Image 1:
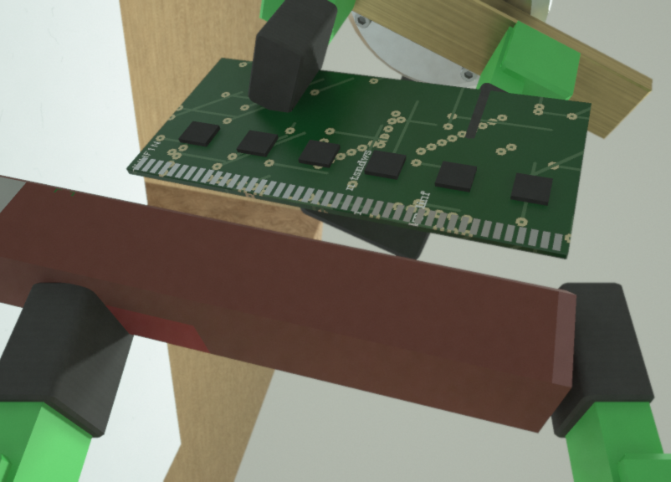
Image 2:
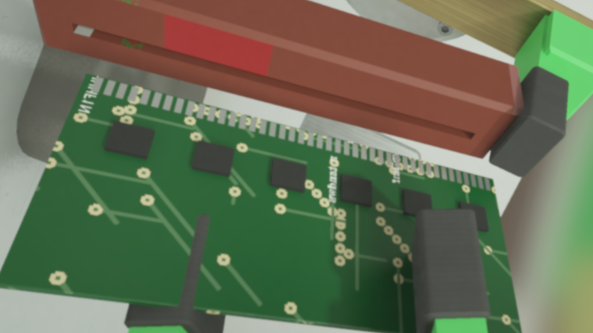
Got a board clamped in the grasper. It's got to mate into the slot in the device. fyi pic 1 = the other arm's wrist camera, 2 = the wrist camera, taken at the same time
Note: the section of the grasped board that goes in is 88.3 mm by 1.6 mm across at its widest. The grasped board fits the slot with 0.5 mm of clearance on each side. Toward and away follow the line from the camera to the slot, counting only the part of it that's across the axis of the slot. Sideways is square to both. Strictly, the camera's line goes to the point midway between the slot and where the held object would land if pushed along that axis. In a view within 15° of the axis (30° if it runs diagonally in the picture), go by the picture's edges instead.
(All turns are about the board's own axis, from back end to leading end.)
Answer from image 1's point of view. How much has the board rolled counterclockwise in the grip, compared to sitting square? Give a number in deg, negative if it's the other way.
24
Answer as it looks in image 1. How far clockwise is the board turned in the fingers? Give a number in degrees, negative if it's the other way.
-24
